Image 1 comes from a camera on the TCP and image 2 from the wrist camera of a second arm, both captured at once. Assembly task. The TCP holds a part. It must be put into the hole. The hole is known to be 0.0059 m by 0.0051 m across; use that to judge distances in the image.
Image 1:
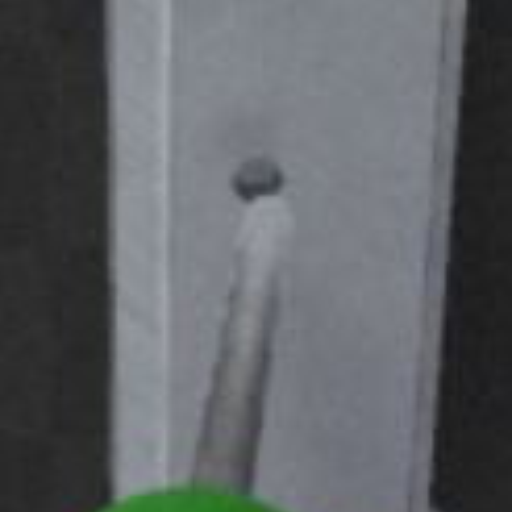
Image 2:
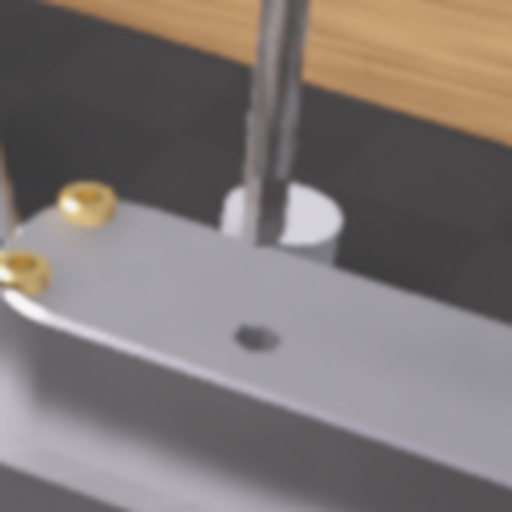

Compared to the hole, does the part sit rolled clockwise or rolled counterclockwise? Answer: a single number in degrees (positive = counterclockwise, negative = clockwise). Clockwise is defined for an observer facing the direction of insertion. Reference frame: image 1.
0

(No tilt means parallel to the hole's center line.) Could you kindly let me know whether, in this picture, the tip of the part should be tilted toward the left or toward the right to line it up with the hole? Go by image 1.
The tip should be tilted toward the left.

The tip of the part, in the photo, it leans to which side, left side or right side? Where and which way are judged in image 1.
right
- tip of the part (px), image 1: (269, 214)
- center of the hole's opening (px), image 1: (257, 181)
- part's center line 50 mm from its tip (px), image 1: (232, 420)
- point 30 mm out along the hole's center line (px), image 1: (285, 286)
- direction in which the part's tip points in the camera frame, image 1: [0.16, -0.54, 0.83]
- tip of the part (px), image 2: (263, 235)
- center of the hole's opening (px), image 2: (257, 338)
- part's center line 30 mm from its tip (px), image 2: (284, 13)
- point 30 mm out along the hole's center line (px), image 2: (294, 109)
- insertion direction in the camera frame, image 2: [-0.06, 0.83, 0.55]
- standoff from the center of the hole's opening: 13.5 mm
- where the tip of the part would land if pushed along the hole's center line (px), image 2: (247, 335)
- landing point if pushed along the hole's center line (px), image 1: (257, 170)

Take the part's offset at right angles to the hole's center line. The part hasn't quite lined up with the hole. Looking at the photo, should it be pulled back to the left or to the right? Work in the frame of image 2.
It should be pulled back to the right.

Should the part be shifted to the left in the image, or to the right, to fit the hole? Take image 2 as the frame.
It should be shifted to the right.
